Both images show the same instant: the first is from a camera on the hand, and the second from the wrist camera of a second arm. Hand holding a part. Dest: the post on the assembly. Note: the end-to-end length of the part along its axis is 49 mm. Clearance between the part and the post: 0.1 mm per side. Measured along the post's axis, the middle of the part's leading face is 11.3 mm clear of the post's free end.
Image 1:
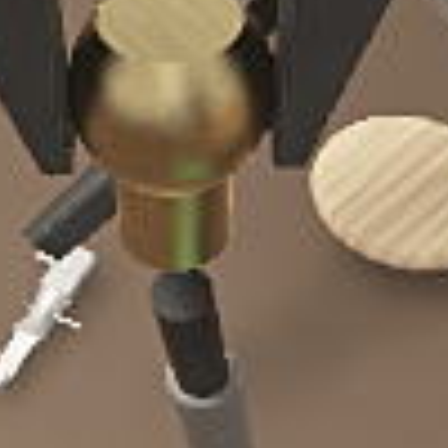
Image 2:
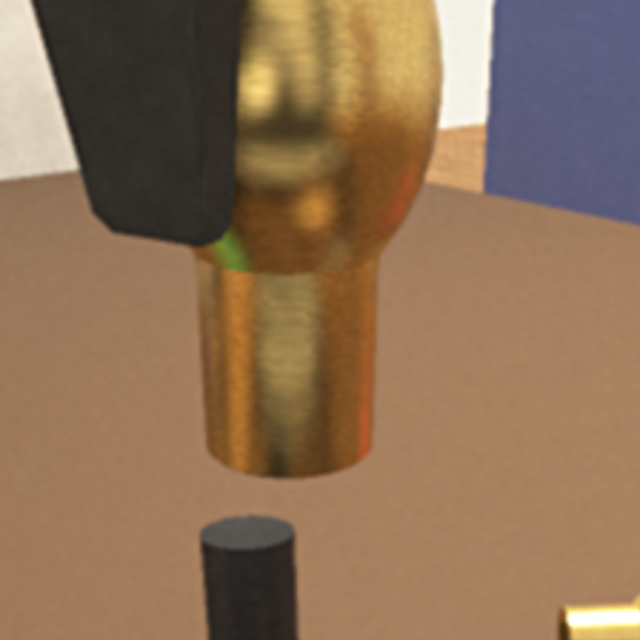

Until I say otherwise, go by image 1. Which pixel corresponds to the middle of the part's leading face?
(174, 229)

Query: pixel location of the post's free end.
(181, 293)

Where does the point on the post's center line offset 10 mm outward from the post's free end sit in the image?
(174, 265)

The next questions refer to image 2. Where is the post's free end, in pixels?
(247, 531)

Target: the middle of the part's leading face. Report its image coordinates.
(289, 443)

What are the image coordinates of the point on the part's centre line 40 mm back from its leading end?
(284, 16)

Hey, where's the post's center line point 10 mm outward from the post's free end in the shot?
(242, 446)

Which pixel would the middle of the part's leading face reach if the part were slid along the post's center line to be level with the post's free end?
(293, 541)

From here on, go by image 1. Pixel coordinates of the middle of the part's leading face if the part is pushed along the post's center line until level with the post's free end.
(182, 261)

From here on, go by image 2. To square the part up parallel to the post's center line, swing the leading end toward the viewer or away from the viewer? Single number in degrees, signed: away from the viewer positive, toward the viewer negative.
-8

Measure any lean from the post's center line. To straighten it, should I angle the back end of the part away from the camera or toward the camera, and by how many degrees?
Away from the camera, 8 degrees

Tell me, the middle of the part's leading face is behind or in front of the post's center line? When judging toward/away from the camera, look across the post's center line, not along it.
in front

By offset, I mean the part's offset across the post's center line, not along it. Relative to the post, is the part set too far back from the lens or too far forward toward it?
Too far forward toward the lens, 3.9 mm.

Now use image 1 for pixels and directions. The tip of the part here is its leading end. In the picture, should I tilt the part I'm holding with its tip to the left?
No

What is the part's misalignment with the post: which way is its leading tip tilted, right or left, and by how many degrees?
Left, 7 degrees

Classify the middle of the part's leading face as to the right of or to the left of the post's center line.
right

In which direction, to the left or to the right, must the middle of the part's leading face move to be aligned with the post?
left
